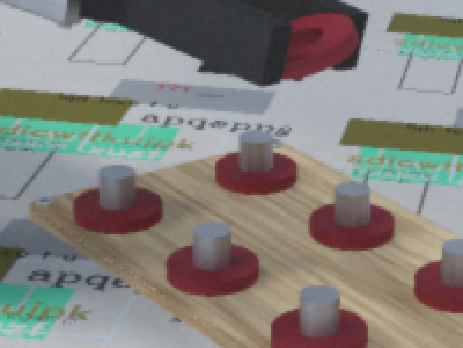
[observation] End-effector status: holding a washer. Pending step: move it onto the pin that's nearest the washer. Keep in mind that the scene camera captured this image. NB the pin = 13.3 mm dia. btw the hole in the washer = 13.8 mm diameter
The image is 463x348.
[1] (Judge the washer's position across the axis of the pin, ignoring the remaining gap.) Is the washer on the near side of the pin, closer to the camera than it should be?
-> Yes
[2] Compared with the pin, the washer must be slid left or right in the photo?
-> Right
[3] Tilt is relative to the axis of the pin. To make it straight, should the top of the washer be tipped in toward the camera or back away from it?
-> It should be tipped 4 degrees back away from the camera.
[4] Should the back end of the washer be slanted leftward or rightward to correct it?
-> It should be slanted rightward.
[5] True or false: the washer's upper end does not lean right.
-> true
